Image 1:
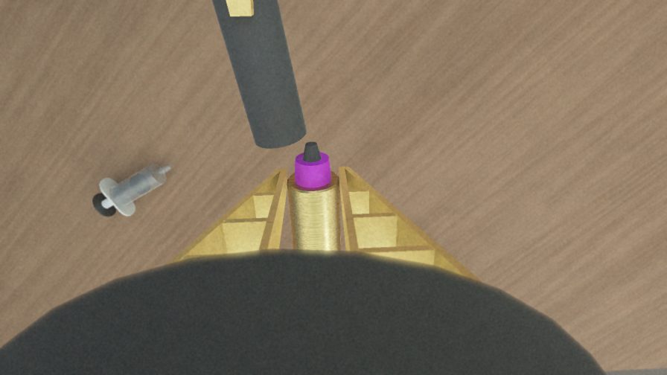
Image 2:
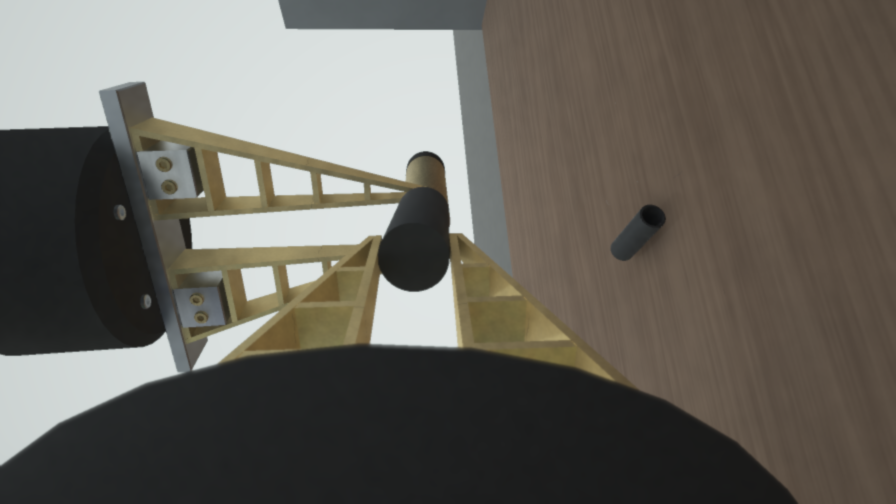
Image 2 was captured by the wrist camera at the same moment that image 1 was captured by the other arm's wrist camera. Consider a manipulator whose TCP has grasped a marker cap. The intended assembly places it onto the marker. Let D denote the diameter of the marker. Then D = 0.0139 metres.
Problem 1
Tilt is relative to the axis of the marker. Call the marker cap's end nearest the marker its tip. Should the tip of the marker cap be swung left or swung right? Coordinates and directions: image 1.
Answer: It should be swung left.
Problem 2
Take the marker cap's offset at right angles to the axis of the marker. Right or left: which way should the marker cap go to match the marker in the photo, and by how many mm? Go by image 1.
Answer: Right, 10.5 mm
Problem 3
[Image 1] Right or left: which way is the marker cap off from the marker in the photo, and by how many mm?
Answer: Left, 10.5 mm
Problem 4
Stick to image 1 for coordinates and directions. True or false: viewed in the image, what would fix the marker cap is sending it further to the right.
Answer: True
